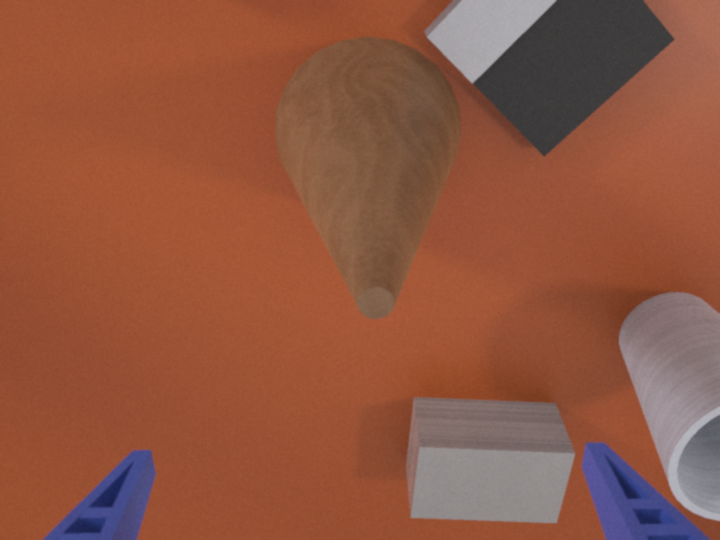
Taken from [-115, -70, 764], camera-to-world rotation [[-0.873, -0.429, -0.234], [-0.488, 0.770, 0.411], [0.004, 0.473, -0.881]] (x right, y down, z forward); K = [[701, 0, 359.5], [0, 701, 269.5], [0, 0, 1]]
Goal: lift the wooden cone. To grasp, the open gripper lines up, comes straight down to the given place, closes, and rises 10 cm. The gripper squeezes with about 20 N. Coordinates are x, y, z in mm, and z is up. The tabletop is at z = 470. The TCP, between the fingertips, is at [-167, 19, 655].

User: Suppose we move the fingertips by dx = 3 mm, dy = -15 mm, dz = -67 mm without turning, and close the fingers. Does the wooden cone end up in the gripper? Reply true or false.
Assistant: true

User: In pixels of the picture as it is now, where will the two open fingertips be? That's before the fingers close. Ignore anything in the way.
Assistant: [224, 253] and [541, 248]

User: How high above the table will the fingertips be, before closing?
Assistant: 118 mm
